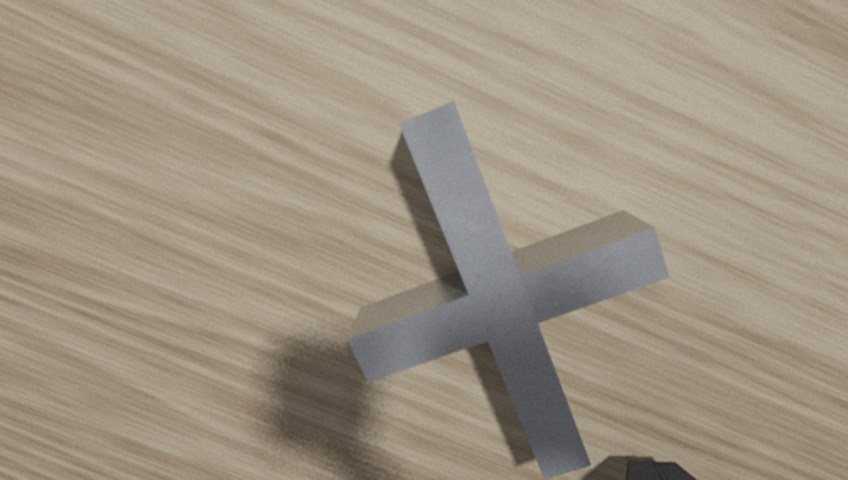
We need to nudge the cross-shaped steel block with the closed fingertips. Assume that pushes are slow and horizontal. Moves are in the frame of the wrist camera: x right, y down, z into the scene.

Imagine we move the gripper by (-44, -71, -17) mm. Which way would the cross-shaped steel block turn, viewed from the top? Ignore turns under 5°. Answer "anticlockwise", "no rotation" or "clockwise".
anticlockwise

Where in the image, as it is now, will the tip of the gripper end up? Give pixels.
(522, 249)

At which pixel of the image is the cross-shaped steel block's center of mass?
(499, 294)
